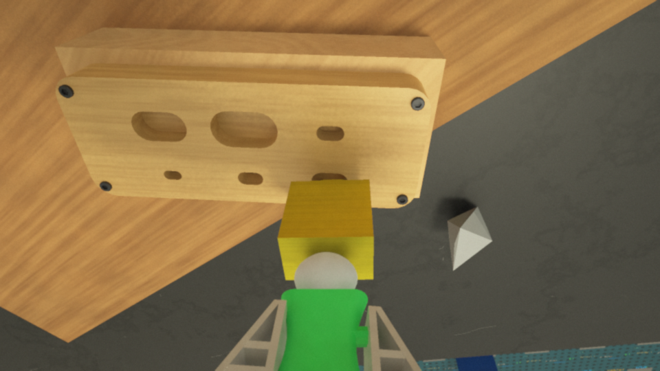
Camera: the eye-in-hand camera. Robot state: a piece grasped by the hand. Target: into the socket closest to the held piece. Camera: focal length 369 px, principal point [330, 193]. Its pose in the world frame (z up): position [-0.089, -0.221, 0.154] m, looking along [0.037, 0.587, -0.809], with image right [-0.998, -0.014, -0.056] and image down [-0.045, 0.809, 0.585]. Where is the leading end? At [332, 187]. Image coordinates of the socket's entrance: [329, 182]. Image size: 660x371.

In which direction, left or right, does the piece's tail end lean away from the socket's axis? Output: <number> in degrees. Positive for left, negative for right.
-0.6

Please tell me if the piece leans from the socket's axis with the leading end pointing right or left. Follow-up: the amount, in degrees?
left, 0.6°

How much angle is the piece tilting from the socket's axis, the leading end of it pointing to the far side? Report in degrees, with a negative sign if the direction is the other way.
0.0

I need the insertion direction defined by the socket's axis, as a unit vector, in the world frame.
[0.00, 0.00, -1.00]

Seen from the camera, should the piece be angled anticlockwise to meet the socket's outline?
No

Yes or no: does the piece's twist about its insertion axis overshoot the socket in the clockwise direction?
No

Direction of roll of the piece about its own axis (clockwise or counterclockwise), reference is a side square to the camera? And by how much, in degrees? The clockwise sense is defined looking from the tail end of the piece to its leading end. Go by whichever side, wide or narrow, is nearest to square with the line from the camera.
counterclockwise, 6.8°

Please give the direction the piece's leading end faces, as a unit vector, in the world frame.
[0.01, 0.00, -1.00]

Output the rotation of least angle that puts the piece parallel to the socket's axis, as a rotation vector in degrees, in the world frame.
[0, 1, 0]

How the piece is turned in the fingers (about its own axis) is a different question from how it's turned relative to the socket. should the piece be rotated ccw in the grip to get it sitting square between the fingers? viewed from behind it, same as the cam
no

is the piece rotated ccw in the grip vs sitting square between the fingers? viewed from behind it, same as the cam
yes

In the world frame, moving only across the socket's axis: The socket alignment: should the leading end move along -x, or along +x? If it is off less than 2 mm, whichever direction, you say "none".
none

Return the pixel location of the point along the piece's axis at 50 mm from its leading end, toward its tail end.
[325, 282]

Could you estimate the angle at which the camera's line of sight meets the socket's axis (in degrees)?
34.3°

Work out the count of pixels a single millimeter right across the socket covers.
2.3

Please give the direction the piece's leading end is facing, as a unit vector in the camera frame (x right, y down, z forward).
[0.05, -0.59, 0.81]

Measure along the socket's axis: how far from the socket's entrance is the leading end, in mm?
5 mm

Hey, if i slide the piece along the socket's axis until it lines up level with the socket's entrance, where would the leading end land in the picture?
[333, 180]

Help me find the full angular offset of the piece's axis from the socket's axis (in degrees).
0.6°
